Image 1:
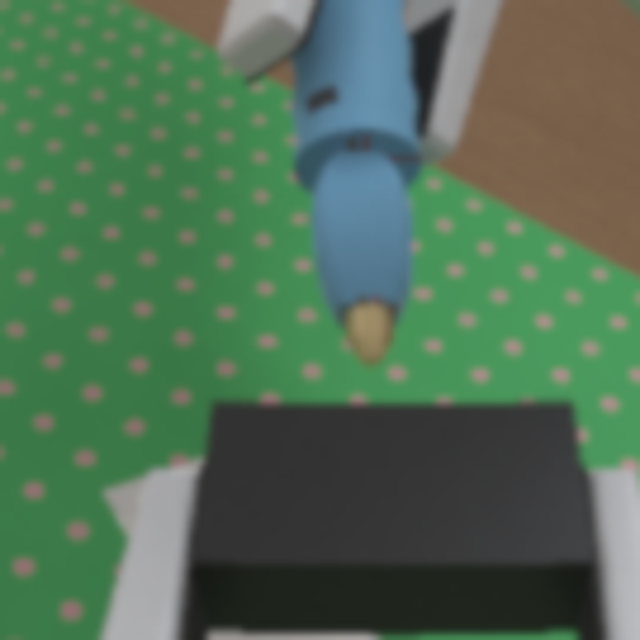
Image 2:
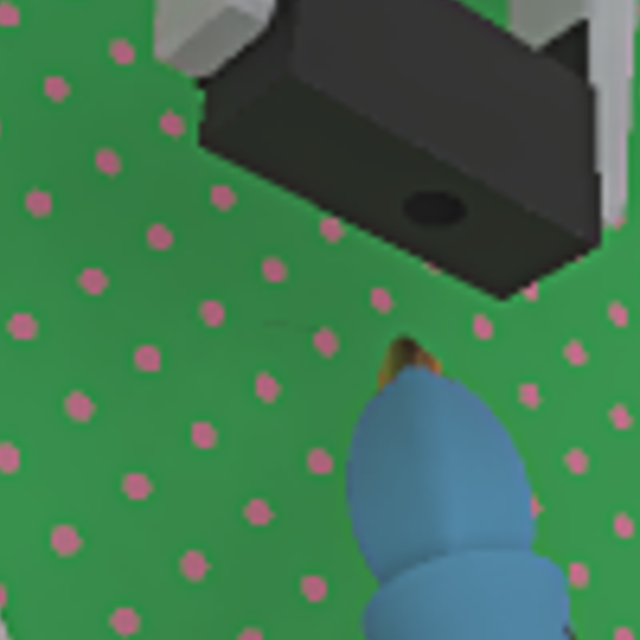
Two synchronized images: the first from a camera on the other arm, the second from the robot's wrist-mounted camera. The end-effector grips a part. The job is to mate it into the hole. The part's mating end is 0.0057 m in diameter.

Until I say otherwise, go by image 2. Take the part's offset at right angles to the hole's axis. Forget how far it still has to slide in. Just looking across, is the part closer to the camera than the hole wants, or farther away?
farther away
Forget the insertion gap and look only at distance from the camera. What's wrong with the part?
Too far from the camera.
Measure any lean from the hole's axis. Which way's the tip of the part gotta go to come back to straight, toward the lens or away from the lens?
Toward
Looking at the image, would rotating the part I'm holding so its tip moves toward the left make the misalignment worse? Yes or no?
Yes
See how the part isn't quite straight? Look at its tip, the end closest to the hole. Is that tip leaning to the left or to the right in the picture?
Left
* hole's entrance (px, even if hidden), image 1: (363, 439)
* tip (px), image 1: (371, 361)
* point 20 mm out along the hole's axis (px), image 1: (366, 305)
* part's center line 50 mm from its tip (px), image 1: (348, 36)
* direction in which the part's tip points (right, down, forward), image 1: [0.06, 0.80, -0.59]
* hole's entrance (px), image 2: (434, 209)
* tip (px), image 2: (402, 345)
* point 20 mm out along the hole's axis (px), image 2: (425, 397)
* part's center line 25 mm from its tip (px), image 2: (458, 579)
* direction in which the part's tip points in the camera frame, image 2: [-0.20, -0.71, 0.67]
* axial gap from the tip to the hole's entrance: 13.7 mm
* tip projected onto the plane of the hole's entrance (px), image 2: (409, 219)
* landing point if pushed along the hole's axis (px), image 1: (370, 455)
